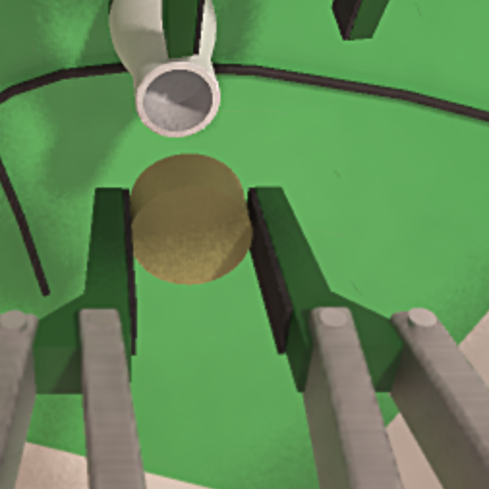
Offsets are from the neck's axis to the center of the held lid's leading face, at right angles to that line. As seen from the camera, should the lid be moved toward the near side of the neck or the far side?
near

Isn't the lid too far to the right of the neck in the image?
No
